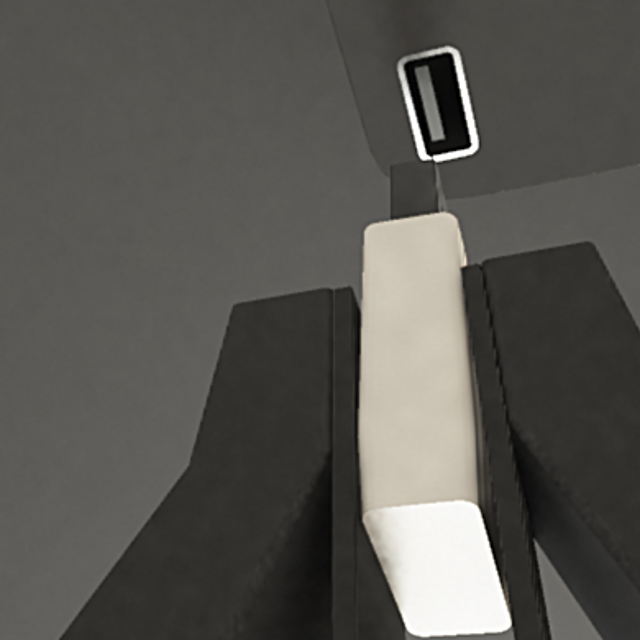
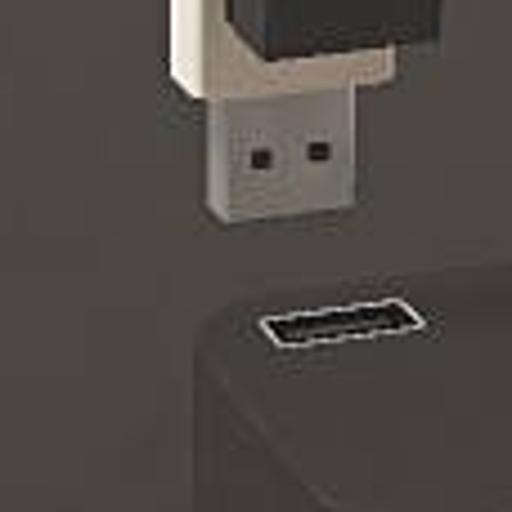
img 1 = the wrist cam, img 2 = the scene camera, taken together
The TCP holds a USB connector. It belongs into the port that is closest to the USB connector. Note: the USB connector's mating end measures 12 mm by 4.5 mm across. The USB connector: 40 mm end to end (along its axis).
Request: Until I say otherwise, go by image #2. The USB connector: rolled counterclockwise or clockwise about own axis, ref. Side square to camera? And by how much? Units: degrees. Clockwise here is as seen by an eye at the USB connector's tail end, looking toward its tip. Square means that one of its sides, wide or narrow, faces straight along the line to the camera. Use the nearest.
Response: Counterclockwise, 19.0°
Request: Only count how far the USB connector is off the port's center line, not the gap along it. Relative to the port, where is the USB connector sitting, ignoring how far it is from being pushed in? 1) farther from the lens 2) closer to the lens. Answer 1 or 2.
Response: 1
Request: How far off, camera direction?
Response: 1.5 mm too far from the camera.
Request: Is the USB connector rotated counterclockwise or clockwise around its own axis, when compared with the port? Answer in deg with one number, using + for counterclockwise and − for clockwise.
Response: -0.5
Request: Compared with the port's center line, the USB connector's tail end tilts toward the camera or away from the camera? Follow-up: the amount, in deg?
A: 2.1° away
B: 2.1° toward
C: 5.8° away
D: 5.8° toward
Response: A
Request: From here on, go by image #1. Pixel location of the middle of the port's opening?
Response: (438, 106)
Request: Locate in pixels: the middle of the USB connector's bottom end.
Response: (423, 205)
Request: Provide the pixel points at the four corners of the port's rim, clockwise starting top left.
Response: (401, 61), (452, 50), (473, 148), (426, 158)
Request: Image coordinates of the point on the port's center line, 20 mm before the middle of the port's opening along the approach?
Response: (456, 227)
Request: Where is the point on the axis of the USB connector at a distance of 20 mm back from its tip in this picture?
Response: (430, 353)
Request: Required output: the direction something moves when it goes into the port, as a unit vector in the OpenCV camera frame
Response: [0.04, -0.63, 0.78]
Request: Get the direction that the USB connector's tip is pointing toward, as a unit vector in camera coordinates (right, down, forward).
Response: [0.07, -0.64, 0.77]
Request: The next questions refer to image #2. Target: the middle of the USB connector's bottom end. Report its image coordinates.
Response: (281, 208)
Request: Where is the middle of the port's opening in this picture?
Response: (341, 324)
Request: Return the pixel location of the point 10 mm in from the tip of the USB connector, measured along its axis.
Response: (281, 101)
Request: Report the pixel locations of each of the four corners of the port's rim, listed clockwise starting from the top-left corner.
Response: (263, 321), (398, 303), (420, 326), (283, 345)
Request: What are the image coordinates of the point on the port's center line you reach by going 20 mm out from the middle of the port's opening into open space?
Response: (346, 112)
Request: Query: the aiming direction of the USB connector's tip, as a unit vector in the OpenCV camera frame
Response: [-0.01, 0.98, 0.19]
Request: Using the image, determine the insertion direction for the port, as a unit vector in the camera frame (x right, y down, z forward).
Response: [-0.03, 0.97, 0.23]
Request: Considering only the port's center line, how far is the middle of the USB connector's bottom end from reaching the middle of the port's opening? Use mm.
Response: 10.3 mm
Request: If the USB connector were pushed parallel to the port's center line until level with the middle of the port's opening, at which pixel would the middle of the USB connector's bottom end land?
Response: (279, 316)
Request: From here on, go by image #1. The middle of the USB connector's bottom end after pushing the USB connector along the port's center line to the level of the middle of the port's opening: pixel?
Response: (417, 147)
